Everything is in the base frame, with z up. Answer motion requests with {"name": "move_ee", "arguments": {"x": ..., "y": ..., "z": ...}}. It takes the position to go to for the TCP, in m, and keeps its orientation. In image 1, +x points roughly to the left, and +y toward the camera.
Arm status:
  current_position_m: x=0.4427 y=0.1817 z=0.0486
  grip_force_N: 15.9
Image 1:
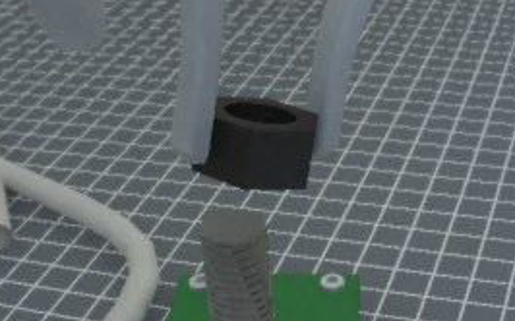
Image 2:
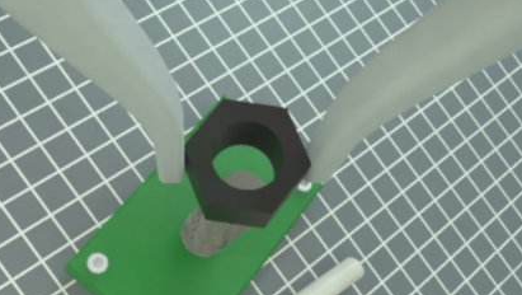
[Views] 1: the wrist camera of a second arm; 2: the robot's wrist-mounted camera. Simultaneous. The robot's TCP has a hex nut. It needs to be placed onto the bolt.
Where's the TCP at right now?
x=0.4427 y=0.1817 z=0.0486
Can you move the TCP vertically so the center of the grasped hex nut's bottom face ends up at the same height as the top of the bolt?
{"name": "move_ee", "arguments": {"x": 0.4427, "y": 0.1817, "z": 0.0394}}
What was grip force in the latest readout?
15.9 N
